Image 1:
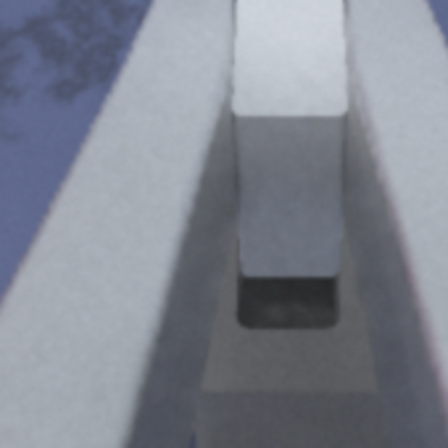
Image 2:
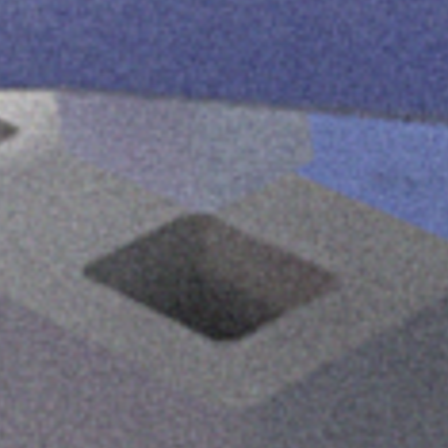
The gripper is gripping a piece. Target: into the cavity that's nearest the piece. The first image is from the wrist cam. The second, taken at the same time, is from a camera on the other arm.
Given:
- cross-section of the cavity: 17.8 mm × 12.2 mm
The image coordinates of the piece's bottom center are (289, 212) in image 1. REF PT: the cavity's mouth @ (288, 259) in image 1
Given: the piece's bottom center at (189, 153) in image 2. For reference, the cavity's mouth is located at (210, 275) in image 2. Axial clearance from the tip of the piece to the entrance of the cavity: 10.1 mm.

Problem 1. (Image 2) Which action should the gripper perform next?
It's lined up and straight, so slide it straight in.

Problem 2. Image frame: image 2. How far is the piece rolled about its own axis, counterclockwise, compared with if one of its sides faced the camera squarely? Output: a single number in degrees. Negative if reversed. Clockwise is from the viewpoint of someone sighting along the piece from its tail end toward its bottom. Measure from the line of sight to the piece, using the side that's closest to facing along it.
+36
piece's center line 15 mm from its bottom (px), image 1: (289, 134)
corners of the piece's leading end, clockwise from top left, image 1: (244, 152), (334, 152), (339, 277), (240, 277)
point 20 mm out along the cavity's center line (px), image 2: (168, 29)
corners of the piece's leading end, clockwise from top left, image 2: (59, 149), (173, 94), (320, 157), (205, 216)
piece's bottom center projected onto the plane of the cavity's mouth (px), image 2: (209, 273)
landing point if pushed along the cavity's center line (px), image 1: (289, 257)
